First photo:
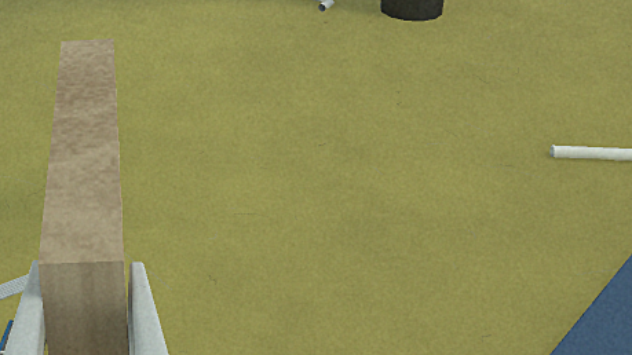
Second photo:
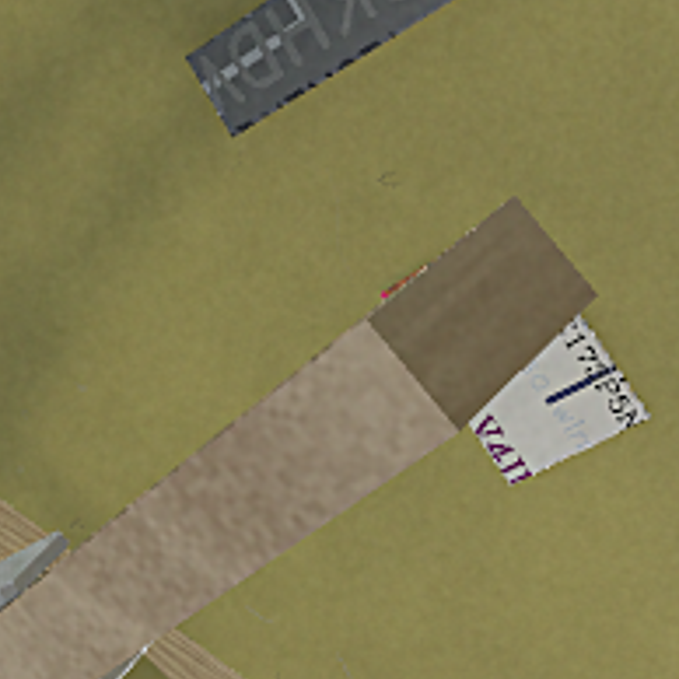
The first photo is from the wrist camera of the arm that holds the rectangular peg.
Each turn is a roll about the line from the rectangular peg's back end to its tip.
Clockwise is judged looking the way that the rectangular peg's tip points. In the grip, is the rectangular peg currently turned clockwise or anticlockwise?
anticlockwise

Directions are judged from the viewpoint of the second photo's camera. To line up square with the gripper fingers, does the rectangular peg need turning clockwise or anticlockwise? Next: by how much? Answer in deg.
4 degrees anticlockwise

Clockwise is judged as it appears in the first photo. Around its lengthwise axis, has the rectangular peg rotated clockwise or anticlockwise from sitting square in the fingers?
anticlockwise

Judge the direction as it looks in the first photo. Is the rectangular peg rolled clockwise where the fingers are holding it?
no
